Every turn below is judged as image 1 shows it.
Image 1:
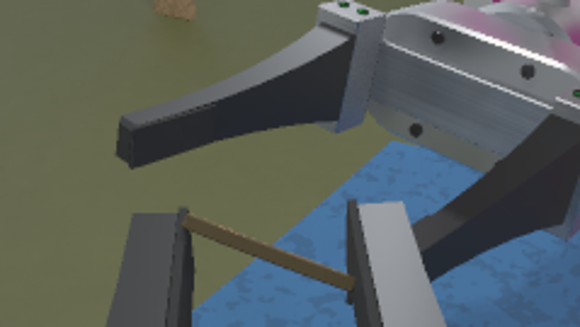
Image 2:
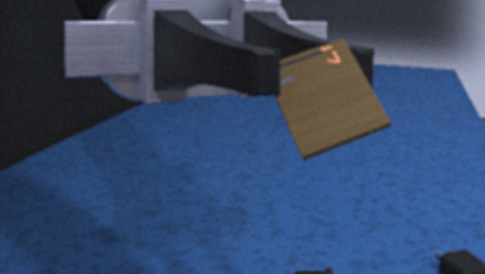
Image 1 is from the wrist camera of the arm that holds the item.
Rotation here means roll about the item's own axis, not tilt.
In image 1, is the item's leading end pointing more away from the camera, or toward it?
Away
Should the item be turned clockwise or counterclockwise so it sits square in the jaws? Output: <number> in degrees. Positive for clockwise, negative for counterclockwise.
-24
